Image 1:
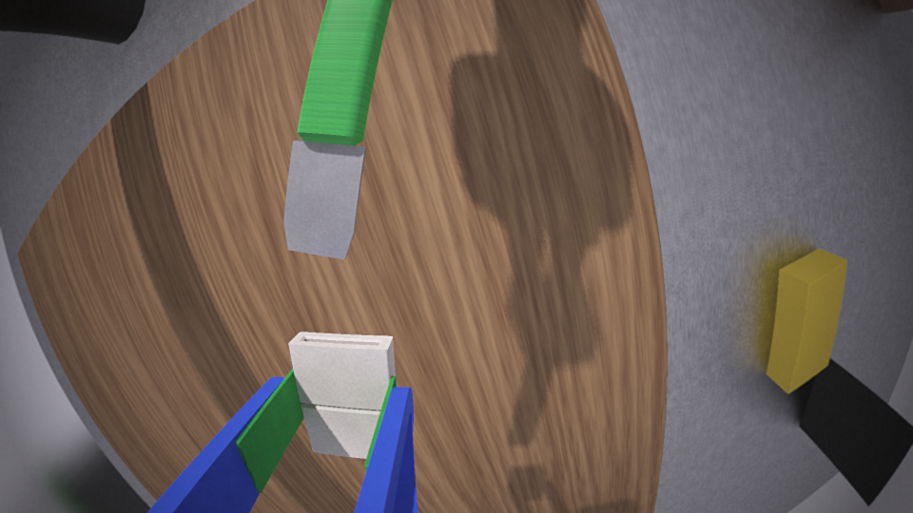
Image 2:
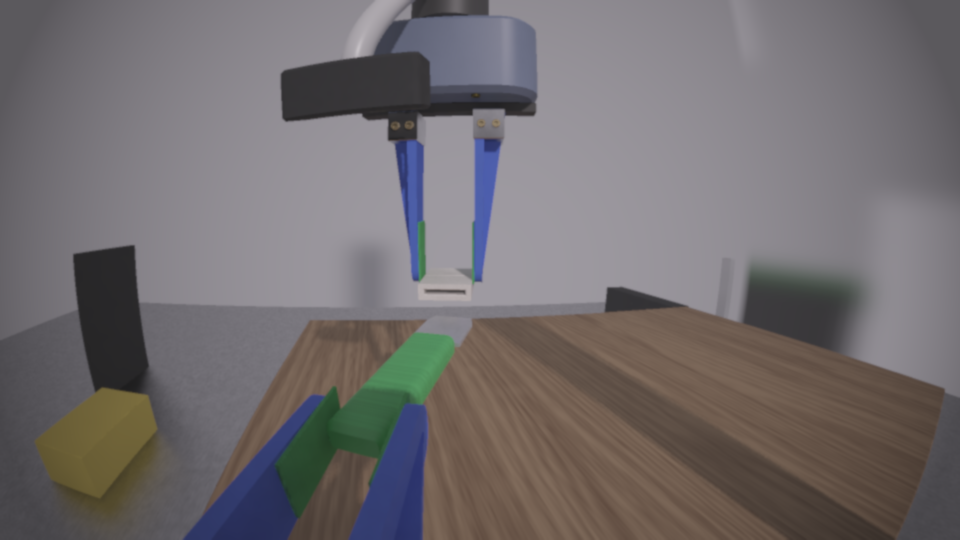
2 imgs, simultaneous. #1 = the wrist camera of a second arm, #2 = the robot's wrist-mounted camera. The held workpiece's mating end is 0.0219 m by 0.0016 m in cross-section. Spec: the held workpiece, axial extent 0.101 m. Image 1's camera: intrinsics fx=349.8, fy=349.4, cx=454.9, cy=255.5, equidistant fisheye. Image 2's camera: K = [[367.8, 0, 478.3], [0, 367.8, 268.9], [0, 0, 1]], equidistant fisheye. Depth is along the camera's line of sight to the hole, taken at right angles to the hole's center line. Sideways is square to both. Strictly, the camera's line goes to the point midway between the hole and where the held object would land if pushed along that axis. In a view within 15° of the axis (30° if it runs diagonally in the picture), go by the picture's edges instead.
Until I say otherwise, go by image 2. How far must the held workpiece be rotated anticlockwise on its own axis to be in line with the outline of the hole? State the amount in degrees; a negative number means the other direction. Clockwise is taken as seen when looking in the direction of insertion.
0

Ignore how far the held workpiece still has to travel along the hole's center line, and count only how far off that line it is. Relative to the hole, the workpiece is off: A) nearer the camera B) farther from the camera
B

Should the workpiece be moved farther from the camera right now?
No

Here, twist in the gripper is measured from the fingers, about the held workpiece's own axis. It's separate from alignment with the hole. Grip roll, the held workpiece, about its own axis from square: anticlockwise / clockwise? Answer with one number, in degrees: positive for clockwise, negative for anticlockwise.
0

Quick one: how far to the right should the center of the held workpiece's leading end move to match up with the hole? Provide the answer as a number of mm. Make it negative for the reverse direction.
-8.9

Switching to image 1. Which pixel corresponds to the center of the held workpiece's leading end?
[315, 254]

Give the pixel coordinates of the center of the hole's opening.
[340, 340]

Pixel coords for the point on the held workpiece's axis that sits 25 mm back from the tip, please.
[325, 167]

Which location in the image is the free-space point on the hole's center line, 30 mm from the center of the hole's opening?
[331, 235]

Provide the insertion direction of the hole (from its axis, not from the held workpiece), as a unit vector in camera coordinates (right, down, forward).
[0.00, 0.98, 0.18]

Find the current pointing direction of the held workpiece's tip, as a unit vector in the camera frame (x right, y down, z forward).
[-0.16, 0.97, 0.19]

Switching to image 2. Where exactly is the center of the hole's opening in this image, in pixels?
[444, 292]

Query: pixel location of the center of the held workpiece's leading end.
[453, 317]

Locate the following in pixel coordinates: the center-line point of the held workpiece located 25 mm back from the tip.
[438, 336]

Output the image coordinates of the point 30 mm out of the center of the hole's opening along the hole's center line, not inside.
[436, 310]

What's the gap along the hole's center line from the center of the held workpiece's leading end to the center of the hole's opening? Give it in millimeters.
23.8 mm

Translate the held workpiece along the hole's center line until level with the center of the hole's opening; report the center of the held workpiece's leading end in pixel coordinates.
[457, 302]

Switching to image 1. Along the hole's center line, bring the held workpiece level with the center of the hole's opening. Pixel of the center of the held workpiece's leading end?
[323, 331]

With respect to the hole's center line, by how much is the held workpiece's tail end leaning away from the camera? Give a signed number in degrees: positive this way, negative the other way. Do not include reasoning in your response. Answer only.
-4

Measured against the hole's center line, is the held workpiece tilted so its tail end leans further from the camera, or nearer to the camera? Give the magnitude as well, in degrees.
4° nearer

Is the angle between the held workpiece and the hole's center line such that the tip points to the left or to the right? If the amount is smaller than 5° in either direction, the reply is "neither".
left

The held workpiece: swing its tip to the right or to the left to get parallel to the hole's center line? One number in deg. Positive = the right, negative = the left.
8
